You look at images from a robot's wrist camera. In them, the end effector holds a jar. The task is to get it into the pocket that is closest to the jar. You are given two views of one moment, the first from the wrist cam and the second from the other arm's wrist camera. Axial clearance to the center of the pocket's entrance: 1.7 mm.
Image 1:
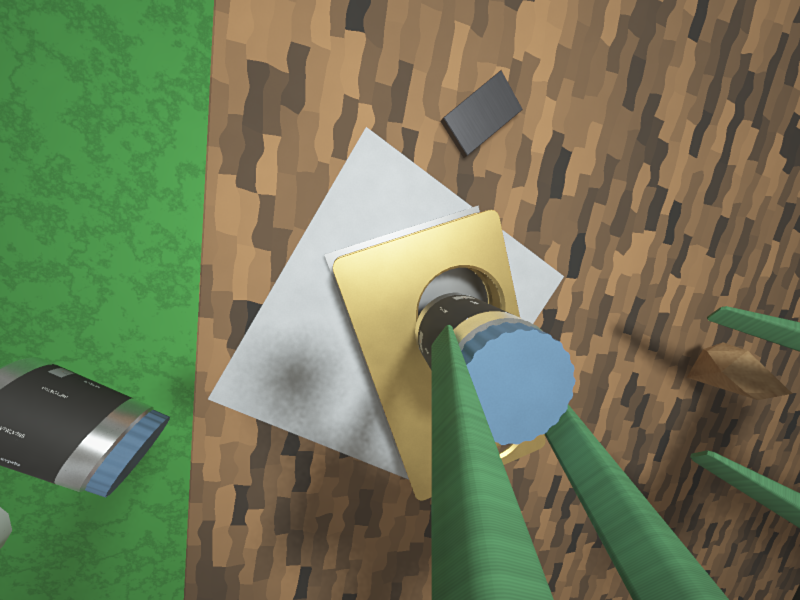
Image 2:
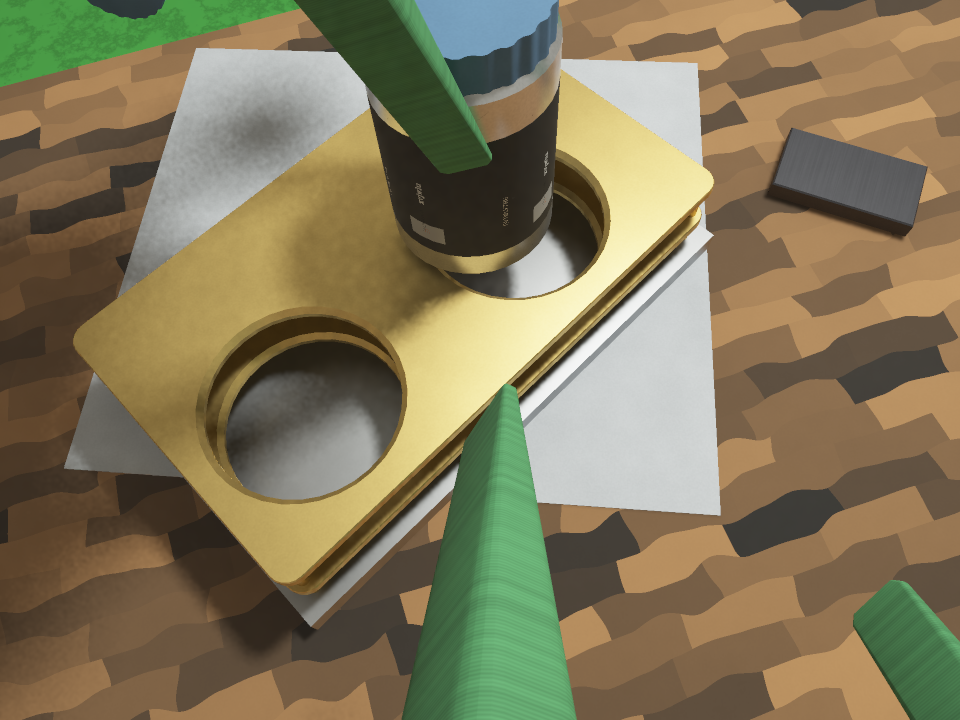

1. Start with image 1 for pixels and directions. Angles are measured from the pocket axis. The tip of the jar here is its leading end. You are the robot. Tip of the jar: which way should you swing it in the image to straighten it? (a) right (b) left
b

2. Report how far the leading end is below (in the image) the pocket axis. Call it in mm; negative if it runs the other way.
13

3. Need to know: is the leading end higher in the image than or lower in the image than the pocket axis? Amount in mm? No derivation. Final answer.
lower, 13 mm

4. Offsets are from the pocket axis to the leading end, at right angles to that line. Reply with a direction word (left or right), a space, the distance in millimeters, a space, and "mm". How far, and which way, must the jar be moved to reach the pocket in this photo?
right 8 mm

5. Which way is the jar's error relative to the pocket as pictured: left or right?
Left

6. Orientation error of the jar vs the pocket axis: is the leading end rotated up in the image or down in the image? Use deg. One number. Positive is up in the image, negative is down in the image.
-1
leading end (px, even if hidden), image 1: (452, 330)
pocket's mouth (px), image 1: (462, 312)
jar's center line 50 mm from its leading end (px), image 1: (479, 354)
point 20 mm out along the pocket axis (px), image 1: (473, 319)
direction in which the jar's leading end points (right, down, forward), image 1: [-0.14, -0.18, 0.97]
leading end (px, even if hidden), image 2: (473, 212)
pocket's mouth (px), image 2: (513, 216)
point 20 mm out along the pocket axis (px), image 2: (514, 181)
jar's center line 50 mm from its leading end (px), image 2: (465, 108)
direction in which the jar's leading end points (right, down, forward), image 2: [0.05, 0.46, 0.88]
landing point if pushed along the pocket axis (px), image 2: (473, 214)
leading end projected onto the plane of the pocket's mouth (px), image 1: (451, 329)

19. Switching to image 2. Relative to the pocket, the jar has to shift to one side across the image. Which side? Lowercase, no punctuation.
right

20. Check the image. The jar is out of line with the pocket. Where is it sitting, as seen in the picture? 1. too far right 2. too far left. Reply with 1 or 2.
2
